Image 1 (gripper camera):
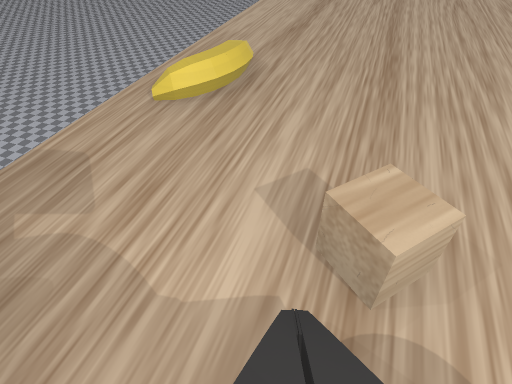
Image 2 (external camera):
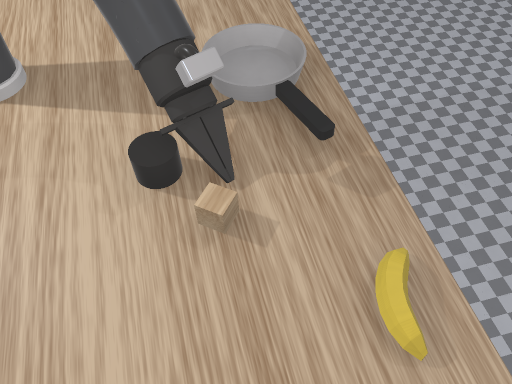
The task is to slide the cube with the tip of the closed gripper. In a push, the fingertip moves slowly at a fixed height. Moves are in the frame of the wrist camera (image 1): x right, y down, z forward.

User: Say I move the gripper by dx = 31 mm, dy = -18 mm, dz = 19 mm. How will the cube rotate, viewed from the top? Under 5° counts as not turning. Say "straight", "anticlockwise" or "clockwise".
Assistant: straight
